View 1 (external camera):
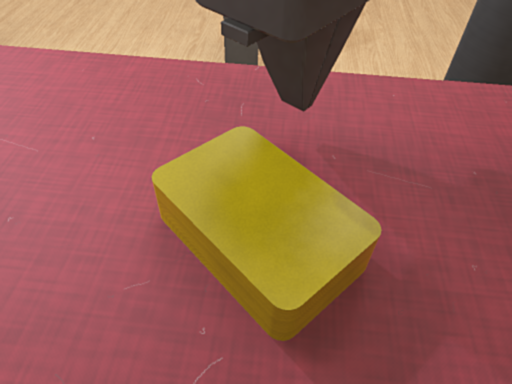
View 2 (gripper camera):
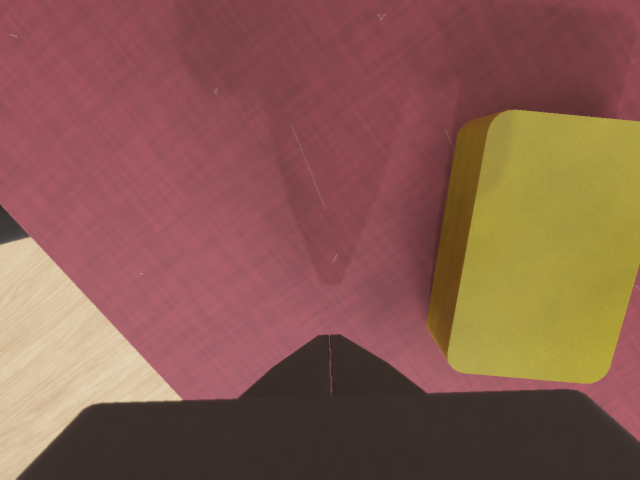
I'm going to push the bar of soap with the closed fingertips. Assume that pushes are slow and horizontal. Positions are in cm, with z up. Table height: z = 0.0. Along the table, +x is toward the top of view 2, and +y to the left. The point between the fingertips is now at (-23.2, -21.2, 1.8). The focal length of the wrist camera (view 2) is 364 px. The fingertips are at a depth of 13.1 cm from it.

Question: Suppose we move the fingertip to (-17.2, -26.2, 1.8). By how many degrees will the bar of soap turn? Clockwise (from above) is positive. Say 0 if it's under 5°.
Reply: 16

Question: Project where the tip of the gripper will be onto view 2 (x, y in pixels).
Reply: (485, 184)
